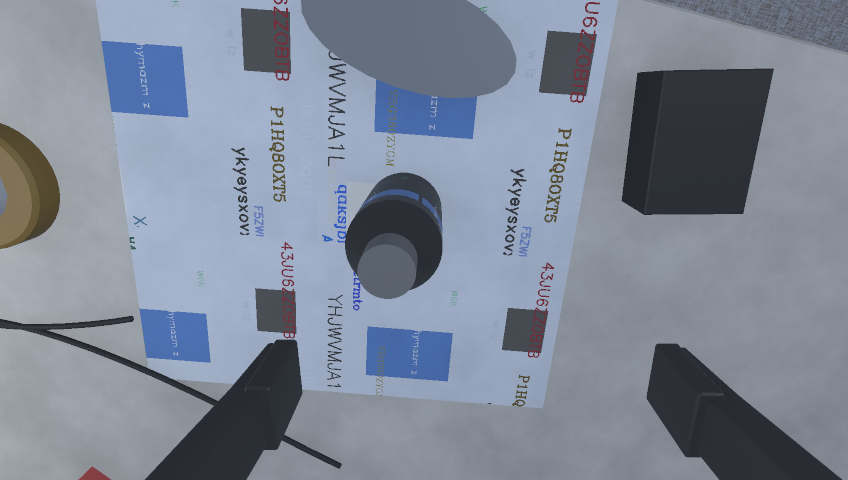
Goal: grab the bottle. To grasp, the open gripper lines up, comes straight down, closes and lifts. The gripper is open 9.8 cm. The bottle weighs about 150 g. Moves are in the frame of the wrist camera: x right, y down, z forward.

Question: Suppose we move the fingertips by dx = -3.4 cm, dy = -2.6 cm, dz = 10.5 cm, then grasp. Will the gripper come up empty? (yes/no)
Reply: no

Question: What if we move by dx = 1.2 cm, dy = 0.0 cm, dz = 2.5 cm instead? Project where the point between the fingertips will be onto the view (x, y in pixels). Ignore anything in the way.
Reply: (501, 348)

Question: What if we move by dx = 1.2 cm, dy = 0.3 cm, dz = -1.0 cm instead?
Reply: (524, 392)
